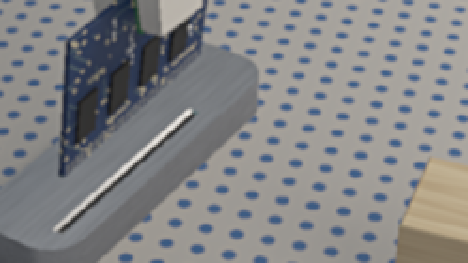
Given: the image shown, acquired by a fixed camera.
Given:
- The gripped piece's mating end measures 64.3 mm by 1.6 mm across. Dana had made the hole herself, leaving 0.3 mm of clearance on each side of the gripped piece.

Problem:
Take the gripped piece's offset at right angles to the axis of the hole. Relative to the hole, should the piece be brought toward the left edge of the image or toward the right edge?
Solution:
It should be brought toward the left edge.
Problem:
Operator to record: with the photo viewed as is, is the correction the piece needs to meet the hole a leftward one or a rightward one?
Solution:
Leftward
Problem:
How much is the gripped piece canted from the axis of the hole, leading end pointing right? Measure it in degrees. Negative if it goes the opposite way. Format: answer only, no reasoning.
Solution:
-5.1
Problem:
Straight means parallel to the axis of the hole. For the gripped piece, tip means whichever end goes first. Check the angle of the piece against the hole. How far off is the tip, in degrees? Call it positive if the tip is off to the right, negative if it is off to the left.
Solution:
-5.1°
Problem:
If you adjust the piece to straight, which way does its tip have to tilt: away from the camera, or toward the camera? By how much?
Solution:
Toward the camera, 7.0 degrees
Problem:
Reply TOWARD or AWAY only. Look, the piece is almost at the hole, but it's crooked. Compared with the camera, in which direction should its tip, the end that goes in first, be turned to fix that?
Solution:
TOWARD
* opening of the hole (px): [129, 168]
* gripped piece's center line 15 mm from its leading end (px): [136, 72]
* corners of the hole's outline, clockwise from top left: [57, 227], [189, 111], [195, 113], [63, 230]
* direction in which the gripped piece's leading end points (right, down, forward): [-0.09, 0.72, 0.69]
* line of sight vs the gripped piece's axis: 46.9 degrees
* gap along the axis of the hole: 19.2 mm
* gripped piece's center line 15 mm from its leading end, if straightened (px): [131, 67]
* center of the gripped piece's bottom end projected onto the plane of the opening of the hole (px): [134, 168]
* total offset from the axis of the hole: 1.3 mm
